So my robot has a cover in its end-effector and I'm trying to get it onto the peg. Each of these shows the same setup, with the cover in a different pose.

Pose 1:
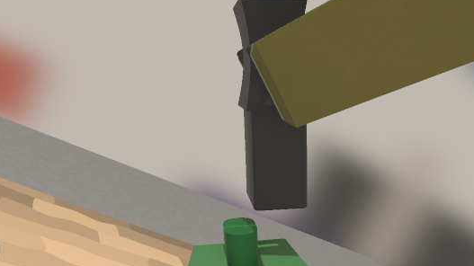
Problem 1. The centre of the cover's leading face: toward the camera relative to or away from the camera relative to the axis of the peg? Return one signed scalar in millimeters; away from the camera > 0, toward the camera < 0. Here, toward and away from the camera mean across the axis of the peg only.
8.2

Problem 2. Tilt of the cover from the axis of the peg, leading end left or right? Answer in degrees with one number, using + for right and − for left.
-1.4
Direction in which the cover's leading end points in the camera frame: [0.06, 0.98, 0.21]

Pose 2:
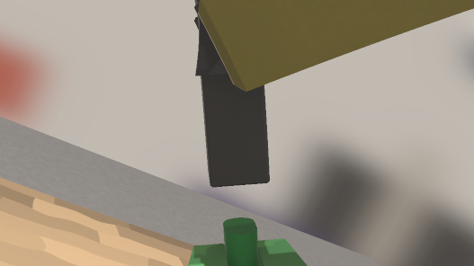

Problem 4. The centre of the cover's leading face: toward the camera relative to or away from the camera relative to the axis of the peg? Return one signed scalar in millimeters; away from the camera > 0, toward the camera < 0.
0.0

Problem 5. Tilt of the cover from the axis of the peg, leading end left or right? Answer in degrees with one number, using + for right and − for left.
0.0

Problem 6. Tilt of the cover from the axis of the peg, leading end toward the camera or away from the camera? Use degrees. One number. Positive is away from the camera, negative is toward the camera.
0.0
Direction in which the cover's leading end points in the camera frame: [0.08, 0.97, 0.21]

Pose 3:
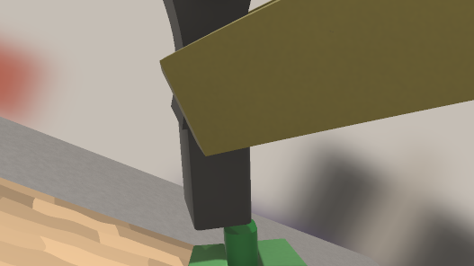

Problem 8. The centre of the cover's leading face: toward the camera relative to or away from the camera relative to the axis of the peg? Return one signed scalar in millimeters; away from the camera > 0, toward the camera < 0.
1.0

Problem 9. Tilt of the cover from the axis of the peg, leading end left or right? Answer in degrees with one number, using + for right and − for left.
-1.2

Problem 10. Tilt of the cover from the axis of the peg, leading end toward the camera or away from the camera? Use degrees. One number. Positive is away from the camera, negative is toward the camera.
9.8
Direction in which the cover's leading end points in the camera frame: [0.07, 0.92, 0.38]

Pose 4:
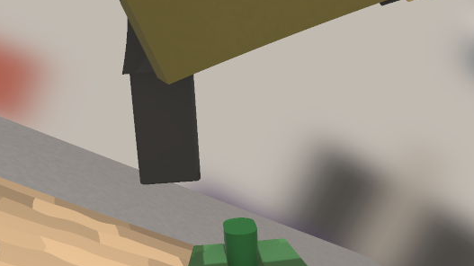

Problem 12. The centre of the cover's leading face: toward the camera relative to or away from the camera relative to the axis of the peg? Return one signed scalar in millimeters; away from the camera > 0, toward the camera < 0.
-0.5

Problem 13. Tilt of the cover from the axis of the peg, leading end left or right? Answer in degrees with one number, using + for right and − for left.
-0.7

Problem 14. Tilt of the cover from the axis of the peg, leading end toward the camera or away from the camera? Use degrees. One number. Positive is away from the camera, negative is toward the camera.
5.1
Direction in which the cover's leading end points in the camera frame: [0.07, 0.95, 0.30]

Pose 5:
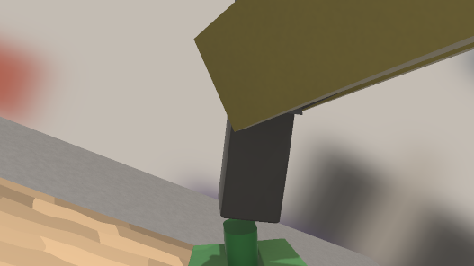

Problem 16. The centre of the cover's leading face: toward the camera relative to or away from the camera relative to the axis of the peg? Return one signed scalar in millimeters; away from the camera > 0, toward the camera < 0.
-1.4

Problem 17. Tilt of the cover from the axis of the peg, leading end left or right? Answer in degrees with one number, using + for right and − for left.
-10.4
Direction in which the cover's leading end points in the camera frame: [-0.10, 0.97, 0.22]

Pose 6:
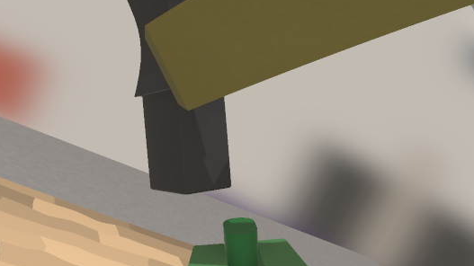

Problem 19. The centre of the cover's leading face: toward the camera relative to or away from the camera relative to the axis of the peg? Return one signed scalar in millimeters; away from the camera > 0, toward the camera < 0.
4.5

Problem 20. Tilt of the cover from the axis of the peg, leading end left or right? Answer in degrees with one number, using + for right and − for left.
0.4

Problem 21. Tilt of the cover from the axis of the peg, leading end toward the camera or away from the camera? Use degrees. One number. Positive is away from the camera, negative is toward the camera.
-6.0
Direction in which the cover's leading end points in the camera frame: [0.09, 0.99, 0.11]

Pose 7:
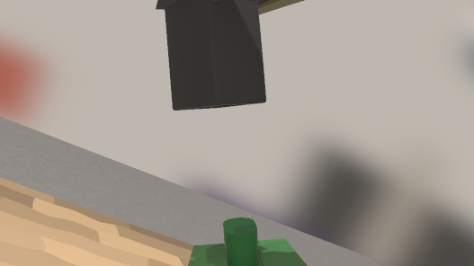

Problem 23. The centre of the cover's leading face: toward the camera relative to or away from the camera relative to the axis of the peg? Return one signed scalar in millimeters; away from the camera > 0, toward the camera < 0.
-4.2

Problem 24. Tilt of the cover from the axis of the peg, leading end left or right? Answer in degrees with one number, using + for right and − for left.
0.2

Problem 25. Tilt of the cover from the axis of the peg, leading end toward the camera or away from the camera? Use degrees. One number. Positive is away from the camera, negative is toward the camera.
-5.6
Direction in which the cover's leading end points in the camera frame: [0.08, 0.99, 0.12]

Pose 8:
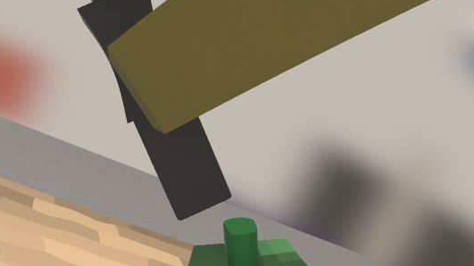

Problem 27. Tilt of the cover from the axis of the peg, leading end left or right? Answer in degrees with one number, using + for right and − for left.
18.3

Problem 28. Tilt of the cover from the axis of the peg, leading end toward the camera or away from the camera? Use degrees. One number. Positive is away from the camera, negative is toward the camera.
2.0
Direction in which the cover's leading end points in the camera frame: [0.39, 0.89, 0.21]
